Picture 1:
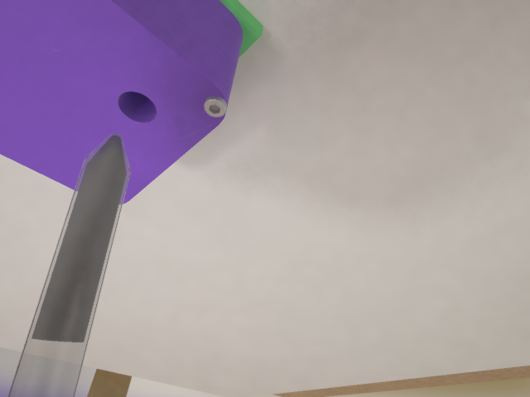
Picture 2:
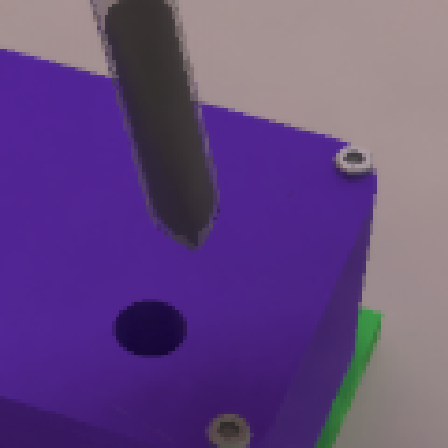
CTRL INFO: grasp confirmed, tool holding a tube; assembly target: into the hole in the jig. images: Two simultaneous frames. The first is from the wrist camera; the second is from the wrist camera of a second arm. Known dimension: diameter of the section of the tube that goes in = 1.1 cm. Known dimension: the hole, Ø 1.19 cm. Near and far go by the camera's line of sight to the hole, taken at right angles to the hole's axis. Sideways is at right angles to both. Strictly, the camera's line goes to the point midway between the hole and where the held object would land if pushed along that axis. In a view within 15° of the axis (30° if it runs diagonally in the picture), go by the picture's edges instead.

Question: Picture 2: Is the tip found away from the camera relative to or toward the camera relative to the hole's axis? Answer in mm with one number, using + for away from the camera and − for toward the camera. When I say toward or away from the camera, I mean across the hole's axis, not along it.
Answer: 0.5

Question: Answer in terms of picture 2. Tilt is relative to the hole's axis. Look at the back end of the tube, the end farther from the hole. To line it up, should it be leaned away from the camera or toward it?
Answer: Away

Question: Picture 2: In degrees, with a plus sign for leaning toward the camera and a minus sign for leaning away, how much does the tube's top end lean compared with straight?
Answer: +6.6°

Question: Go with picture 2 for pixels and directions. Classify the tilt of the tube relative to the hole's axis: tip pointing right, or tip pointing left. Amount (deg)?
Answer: Right, 9.8 degrees

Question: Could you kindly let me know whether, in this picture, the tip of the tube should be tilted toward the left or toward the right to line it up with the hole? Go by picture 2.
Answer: The tip should be tilted toward the left.
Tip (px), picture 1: (116, 135)
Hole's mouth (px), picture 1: (137, 107)
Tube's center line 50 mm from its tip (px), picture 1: (59, 337)
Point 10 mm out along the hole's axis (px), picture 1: (127, 128)
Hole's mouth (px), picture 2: (150, 328)
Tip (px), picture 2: (194, 244)
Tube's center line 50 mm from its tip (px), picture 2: (139, 23)
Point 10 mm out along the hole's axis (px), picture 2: (150, 287)
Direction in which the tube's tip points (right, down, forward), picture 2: [0.19, 0.50, 0.84]
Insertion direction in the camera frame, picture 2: [0.01, 0.60, 0.80]
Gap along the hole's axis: 19.6 mm
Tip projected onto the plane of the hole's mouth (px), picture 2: (191, 327)
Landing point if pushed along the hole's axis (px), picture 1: (139, 91)
